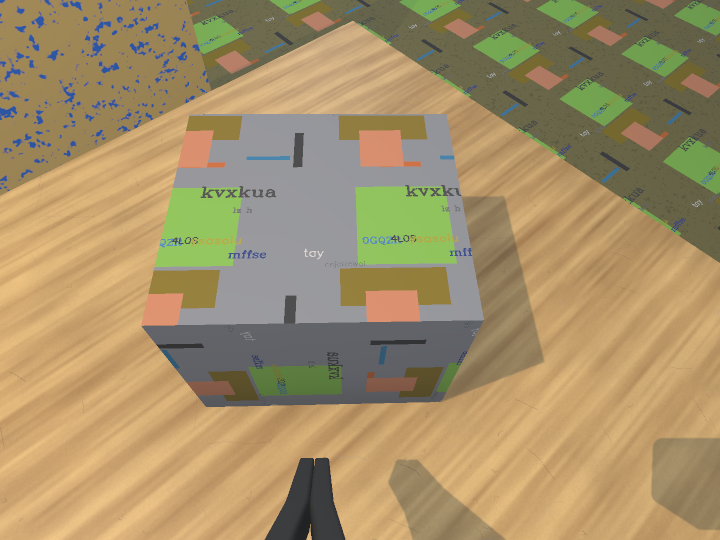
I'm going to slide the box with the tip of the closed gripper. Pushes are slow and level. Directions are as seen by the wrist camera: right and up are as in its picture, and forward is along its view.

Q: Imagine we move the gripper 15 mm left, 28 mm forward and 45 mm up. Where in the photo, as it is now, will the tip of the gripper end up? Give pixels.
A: [281, 317]

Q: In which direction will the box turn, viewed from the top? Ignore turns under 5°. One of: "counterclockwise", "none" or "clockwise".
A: clockwise

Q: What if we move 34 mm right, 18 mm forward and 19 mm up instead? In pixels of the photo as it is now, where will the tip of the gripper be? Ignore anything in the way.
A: [418, 396]
